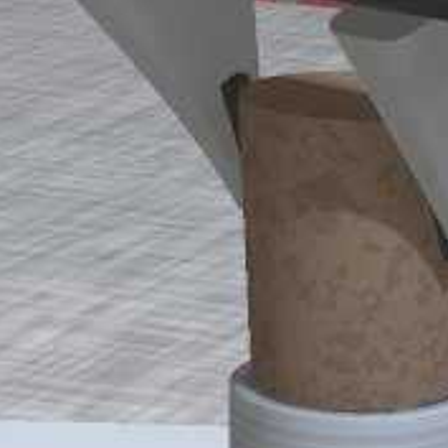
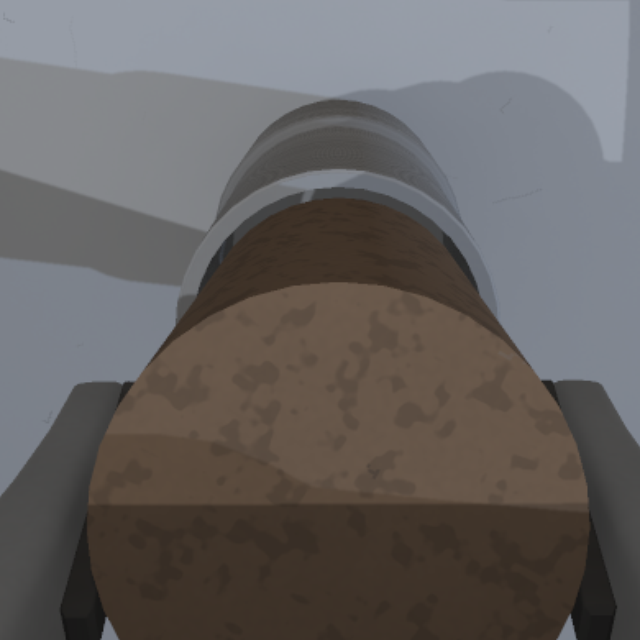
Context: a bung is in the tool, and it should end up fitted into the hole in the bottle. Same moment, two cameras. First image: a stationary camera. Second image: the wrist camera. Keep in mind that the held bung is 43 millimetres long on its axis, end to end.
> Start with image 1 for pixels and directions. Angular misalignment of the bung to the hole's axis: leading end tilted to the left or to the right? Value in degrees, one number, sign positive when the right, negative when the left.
0.1

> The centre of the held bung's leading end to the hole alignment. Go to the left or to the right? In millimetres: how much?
0.0 mm
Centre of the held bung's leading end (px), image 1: (356, 377)
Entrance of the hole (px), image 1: (356, 378)
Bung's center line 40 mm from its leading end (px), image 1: (359, 117)
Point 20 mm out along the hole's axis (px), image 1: (358, 250)
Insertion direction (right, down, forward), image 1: [-0.04, 0.95, 0.32]
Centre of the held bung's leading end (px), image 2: (339, 332)
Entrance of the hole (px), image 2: (338, 331)
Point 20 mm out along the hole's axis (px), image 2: (338, 398)
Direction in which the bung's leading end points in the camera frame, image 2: [0.00, -0.09, 1.00]
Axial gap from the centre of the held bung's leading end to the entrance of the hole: 0.2 mm
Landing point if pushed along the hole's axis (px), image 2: (339, 332)
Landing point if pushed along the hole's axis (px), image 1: (356, 378)
